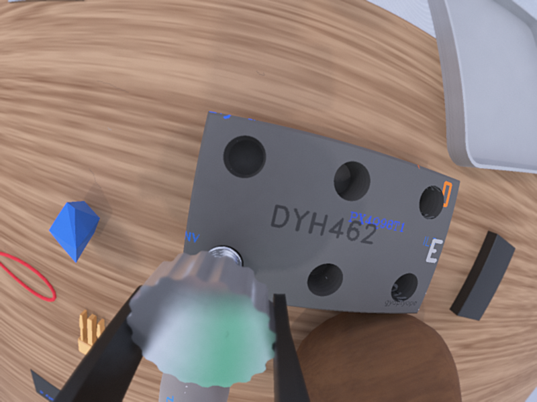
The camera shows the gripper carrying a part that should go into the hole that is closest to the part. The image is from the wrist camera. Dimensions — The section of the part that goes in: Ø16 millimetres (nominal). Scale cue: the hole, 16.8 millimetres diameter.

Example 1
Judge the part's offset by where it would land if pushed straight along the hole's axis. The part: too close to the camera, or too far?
Too close

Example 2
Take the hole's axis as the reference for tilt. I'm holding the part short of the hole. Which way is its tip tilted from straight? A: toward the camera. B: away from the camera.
A

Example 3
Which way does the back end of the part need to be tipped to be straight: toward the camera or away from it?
The back end needs to be tipped toward the camera.
